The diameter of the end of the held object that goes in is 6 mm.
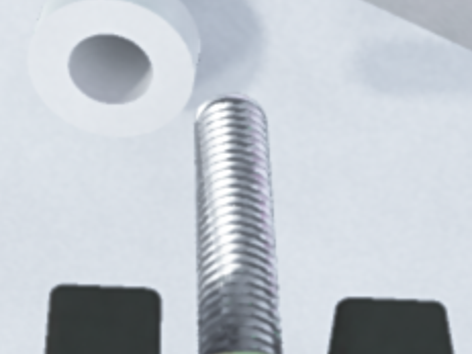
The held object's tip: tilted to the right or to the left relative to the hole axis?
Left
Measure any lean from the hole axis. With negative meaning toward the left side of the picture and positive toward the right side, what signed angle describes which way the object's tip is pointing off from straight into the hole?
-8°
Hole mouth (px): (110, 69)
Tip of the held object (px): (230, 120)
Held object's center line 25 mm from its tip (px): (239, 340)
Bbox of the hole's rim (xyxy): [67, 33, 153, 104]
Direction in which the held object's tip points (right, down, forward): [0.01, -0.63, 0.78]
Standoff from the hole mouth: 0.4 cm
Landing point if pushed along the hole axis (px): (235, 91)
